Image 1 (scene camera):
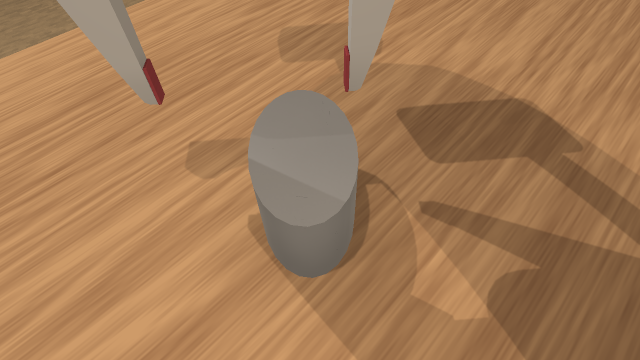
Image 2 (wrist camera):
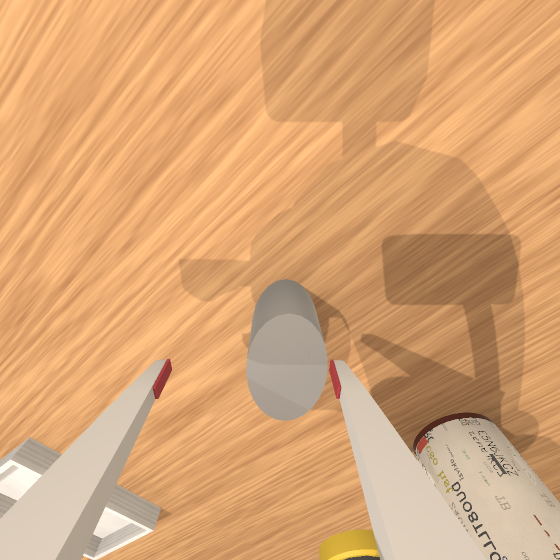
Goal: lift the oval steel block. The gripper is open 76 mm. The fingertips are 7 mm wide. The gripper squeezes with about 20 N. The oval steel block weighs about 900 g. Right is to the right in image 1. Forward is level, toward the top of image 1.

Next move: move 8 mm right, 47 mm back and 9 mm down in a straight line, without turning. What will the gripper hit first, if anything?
Nothing
